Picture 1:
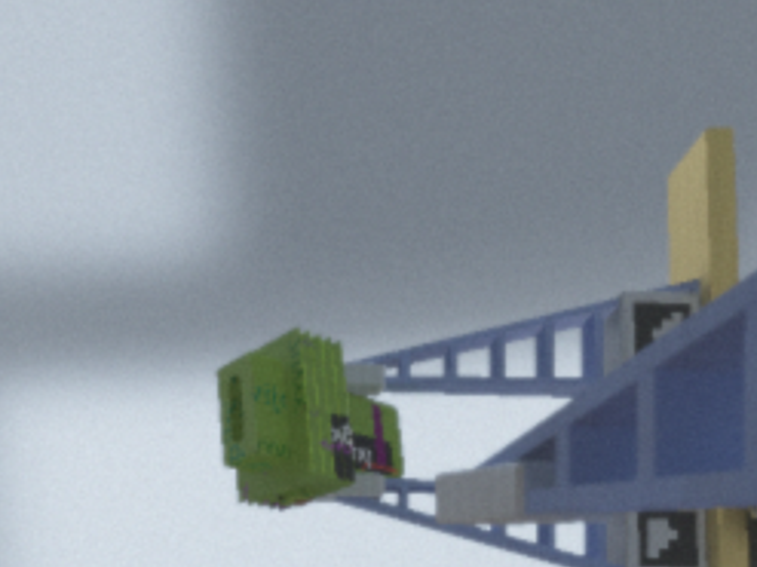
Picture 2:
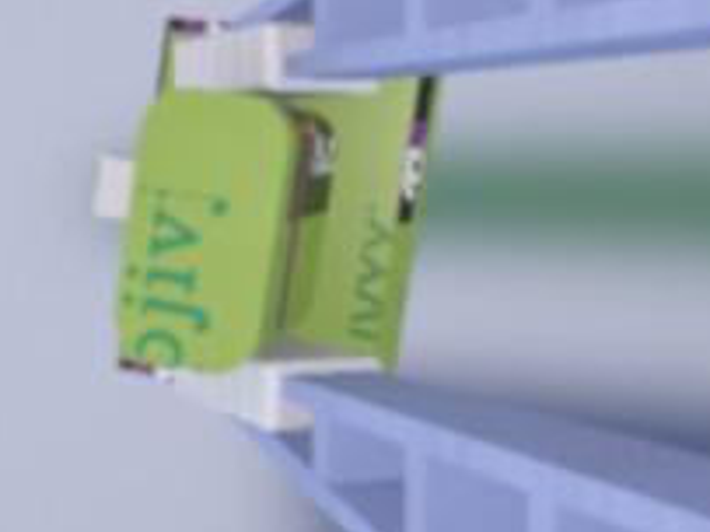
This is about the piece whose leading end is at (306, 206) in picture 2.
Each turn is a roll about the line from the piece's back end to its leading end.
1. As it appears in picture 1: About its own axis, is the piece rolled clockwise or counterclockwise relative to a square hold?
Counterclockwise
